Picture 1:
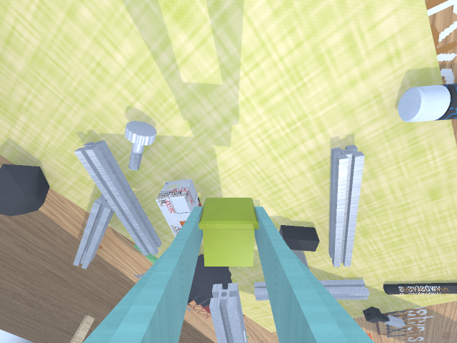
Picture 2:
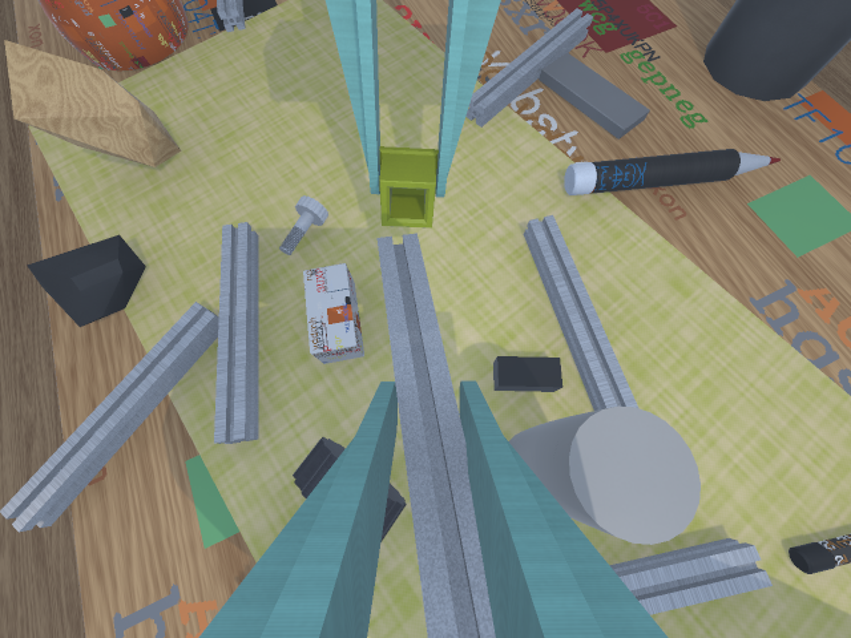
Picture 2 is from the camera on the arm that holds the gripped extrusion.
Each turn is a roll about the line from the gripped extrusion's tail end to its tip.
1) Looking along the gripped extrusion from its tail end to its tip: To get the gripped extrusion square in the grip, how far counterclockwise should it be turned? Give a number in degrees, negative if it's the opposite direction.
0

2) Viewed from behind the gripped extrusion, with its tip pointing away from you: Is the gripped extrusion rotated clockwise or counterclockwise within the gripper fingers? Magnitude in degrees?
0 deg
